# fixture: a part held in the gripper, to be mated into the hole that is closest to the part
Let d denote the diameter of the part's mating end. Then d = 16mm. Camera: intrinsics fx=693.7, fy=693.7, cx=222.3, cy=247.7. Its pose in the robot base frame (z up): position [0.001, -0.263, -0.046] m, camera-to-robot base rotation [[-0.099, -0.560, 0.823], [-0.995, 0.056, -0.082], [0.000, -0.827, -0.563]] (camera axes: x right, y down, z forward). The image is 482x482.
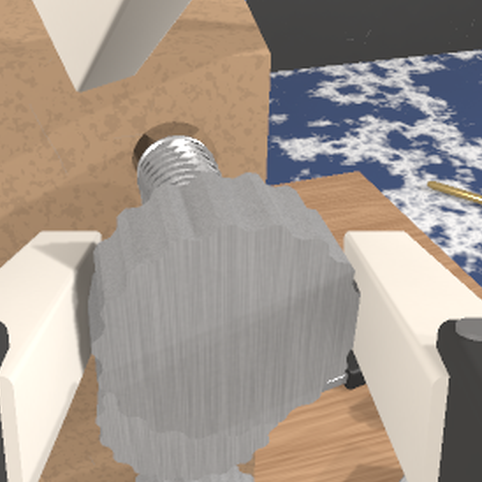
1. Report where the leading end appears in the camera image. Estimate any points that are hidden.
[175, 170]

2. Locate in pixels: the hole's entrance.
[174, 161]

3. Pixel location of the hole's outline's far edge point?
[178, 197]

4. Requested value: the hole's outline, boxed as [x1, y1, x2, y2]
[132, 121, 216, 197]

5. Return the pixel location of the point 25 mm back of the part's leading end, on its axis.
[198, 238]

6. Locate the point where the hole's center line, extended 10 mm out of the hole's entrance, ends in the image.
[177, 185]

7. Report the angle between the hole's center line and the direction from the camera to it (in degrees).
27

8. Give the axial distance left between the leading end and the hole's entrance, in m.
0.0031

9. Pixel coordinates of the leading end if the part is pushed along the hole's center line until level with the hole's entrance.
[175, 163]

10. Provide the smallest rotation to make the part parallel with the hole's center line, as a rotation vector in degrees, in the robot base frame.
[0, 0, -6]

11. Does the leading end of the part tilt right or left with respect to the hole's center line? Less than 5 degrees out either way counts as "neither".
left

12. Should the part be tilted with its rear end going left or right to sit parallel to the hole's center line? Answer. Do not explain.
left

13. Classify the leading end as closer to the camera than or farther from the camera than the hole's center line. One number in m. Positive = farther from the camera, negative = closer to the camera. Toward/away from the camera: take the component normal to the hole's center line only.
0.0004

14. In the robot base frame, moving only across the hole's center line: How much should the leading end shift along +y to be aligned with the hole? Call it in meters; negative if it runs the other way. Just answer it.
0.0000

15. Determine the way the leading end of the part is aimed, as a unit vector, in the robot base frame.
[0.99, 0.11, 0.00]

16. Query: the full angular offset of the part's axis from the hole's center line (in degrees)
6
